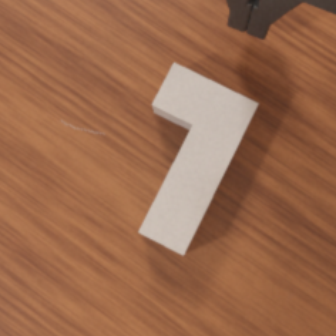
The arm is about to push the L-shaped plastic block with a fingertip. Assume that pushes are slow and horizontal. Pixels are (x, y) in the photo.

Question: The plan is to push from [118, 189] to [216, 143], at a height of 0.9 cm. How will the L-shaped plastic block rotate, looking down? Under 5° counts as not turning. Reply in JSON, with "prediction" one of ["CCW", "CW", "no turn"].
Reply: {"prediction": "CCW"}
